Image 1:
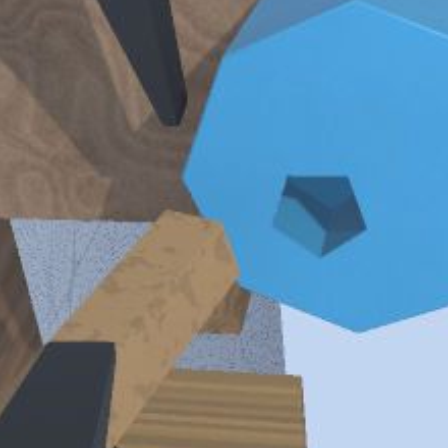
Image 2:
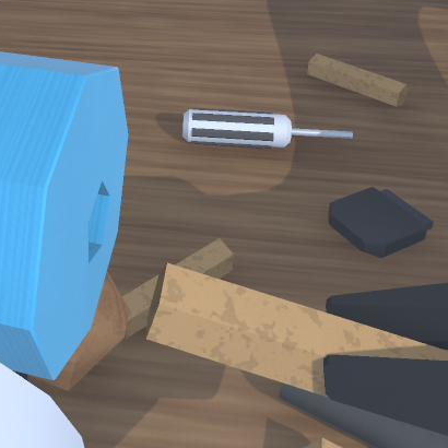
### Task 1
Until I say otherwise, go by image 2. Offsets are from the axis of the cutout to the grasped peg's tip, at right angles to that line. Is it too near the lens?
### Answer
No

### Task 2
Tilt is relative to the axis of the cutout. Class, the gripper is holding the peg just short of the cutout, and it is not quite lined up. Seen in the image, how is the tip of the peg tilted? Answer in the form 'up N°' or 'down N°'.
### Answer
up 6.0°

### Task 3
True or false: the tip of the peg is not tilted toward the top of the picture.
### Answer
False

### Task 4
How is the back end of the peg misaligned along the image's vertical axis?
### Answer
Tilted down

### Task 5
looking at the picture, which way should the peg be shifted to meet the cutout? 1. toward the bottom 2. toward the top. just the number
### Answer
2

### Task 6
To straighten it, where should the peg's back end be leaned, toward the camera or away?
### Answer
It should be leaned toward the camera.
